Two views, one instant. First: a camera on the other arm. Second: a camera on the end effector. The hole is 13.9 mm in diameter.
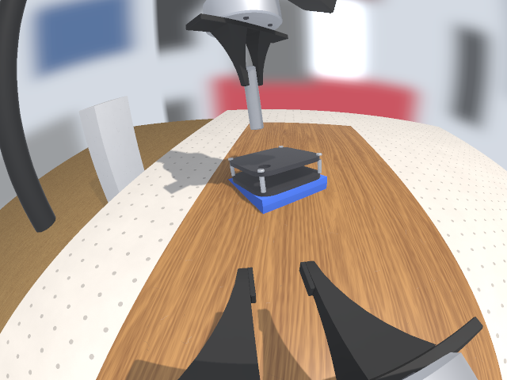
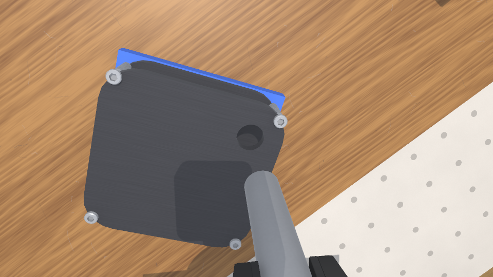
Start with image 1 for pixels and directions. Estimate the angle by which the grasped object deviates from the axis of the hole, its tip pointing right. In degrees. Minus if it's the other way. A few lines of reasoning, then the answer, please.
Tip at [257, 129]
50 mm back along its center line: [250, 80]
If it were straight, that would be at [250, 80]
The difference has a component of 0.1 px left
At about 1.02 px/mm, that's 0.1 / 1.02 = 0.1 mm
Its tail end leans asin(0.1 / 50) = 0° that way
=> 0
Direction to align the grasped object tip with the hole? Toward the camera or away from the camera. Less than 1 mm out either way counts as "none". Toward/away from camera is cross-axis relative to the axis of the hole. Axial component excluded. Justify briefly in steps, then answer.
Image 1: tip at [257, 129], hole at [264, 166]
Image 2: tip at [261, 184], hole at [250, 137]
Let g be the gap along the axis, d the offset away from image 1's camera, and s the offset to the right in image 1
s ≈ -2.6 mm
In image 1 it looks 38.8 mm out along the axis: 0.96 g + 0.28 d = 38.8
In image 2 it looks -0.4 mm across the axis (right is positive): -0.86 d - 0.5 s = -0.4
Solving: g = 39.8 mm, d = 2.0 mm
=> toward
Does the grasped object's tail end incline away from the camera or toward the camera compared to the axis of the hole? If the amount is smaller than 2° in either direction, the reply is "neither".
neither
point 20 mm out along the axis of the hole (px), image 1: [262, 147]
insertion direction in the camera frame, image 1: [0.13, 0.92, 0.37]
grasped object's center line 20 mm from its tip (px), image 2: [269, 215]
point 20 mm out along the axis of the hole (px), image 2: [254, 155]
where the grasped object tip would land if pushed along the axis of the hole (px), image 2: [250, 143]
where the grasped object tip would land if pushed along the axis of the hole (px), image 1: [261, 166]
